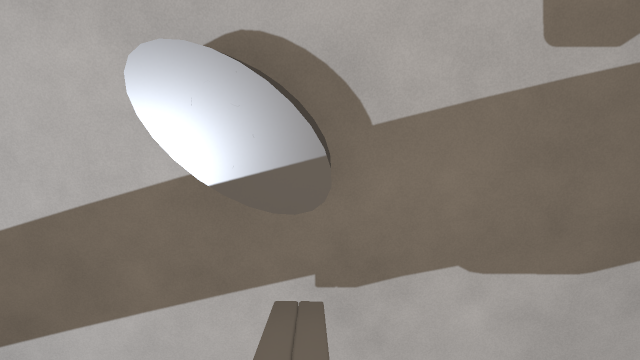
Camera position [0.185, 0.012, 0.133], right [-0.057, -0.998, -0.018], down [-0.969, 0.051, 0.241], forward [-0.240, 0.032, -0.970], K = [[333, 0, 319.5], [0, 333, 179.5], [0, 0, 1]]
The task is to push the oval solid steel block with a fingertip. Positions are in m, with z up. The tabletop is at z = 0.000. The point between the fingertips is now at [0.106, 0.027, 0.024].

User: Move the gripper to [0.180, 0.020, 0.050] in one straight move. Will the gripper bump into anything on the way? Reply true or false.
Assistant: false

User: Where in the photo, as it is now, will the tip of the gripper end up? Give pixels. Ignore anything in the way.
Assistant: [295, 122]

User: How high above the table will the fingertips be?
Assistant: 0.050 m

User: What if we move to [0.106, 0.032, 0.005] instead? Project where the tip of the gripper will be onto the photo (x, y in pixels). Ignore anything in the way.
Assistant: [291, 289]

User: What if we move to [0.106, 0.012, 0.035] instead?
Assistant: [341, 335]

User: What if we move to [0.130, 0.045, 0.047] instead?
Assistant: [224, 296]

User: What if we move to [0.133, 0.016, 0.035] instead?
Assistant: [322, 265]
